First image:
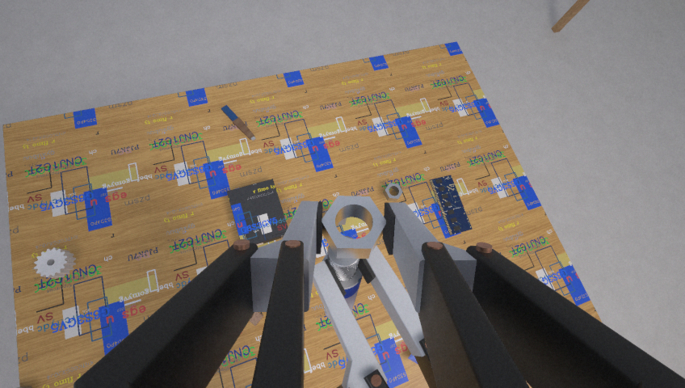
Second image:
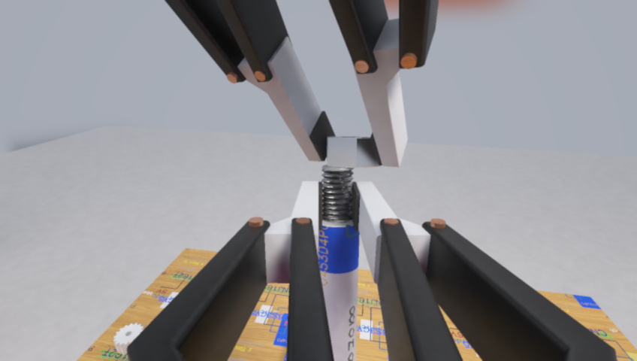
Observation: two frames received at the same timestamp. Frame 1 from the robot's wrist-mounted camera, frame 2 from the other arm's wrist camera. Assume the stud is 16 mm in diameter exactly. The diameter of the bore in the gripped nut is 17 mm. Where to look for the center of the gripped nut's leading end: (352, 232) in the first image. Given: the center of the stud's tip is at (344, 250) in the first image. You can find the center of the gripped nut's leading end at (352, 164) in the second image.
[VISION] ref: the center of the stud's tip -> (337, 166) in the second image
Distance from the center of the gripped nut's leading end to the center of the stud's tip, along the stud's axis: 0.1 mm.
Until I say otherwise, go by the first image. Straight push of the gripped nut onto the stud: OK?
Not yet. Move the gripped nut 3 mm left and 9 mm towards the camera. Then push it straight on.
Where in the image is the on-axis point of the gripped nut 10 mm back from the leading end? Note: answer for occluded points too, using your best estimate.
(353, 224)
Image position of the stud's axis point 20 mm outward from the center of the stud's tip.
(345, 234)
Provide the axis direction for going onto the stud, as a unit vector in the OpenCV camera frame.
[-0.03, 0.49, 0.87]
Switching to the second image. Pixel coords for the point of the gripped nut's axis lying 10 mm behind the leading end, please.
(353, 144)
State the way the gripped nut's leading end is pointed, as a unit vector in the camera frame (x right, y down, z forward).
[-0.01, 0.98, 0.17]
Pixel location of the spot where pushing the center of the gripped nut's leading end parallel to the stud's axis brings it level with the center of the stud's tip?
(352, 164)
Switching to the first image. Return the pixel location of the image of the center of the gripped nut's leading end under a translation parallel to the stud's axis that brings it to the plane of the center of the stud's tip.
(352, 233)
